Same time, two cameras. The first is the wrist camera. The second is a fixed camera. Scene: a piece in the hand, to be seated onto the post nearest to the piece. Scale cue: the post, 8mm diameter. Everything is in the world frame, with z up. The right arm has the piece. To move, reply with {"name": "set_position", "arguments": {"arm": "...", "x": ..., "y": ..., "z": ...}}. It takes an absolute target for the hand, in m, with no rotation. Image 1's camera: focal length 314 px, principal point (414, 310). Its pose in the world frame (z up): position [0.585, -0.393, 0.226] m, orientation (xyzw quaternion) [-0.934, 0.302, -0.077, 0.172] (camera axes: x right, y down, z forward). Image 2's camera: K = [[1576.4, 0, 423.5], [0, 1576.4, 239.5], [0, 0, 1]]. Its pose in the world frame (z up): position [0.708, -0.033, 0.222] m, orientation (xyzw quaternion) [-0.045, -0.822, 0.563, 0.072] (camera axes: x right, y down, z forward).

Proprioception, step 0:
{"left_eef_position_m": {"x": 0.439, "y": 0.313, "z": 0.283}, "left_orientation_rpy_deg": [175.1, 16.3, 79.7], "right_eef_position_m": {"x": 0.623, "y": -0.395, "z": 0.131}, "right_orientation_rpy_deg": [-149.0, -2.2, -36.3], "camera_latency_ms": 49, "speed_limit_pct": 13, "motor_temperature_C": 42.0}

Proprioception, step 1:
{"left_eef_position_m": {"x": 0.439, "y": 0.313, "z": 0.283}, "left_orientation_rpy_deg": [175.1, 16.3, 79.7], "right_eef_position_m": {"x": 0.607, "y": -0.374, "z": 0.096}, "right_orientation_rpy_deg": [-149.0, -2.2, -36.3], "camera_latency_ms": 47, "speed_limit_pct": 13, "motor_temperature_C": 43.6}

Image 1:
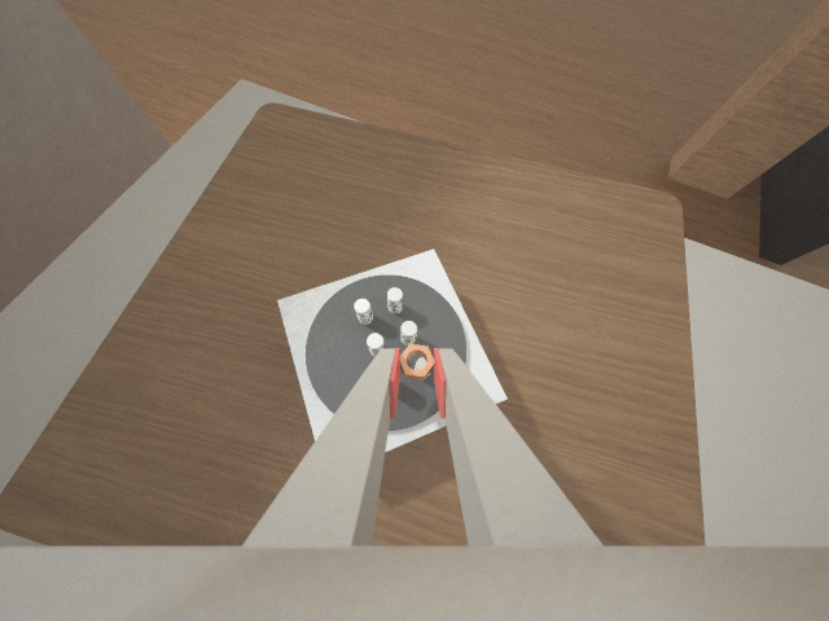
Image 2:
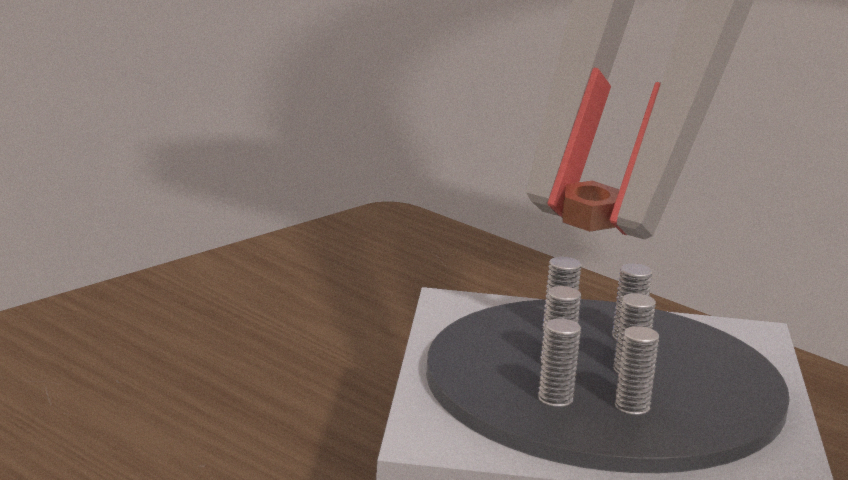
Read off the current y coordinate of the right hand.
-0.374
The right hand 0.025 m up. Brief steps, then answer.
Now at {"x": 0.607, "y": -0.374, "z": 0.096}
Move by {"x": 0.000, "y": 0.000, "z": 0.025}
x: 0.607 + 0.000 = 0.607
y: -0.374 + 0.000 = -0.374
z: 0.096 + 0.025 = 0.121
Final answer: {"name": "set_position", "arguments": {"arm": "right", "x": 0.607, "y": -0.374, "z": 0.121}}
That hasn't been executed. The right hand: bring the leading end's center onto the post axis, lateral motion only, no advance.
{"name": "set_position", "arguments": {"arm": "right", "x": 0.612, "y": -0.374, "z": 0.096}}
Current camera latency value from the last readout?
47 ms
